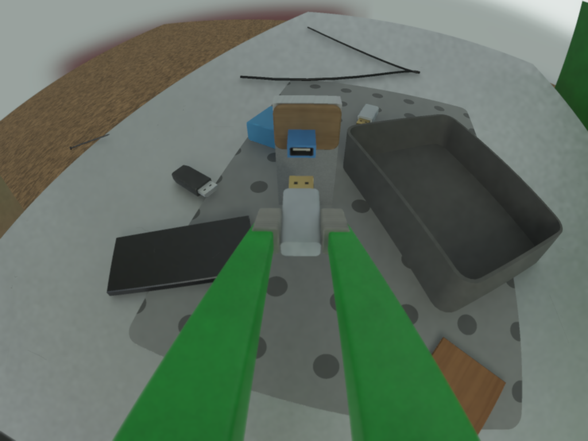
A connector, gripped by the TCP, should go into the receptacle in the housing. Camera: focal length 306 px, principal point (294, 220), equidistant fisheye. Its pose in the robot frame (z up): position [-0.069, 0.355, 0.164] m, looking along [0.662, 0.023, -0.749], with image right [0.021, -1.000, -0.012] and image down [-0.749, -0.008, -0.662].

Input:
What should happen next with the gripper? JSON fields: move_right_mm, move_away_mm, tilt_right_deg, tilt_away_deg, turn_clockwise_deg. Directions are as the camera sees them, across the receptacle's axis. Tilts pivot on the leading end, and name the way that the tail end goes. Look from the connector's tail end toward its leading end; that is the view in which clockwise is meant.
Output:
{"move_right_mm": 0.1, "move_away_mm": 0.0, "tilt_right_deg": 0, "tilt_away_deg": 0, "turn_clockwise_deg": 0}
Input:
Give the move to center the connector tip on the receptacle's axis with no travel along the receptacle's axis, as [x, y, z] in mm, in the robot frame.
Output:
[0.0, -0.1, 0.0]
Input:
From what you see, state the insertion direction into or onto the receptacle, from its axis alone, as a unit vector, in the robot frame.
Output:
[1.00, 0.00, 0.00]
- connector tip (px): (301, 178)
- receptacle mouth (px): (301, 151)
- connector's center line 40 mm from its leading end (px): (300, 242)
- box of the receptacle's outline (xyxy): [290, 148, 312, 155]
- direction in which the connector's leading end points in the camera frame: [0.02, -0.75, 0.66]
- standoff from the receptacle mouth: 23.6 mm
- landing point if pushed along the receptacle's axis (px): (301, 151)
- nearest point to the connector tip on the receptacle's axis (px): (301, 179)
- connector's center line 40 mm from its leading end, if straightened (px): (300, 242)
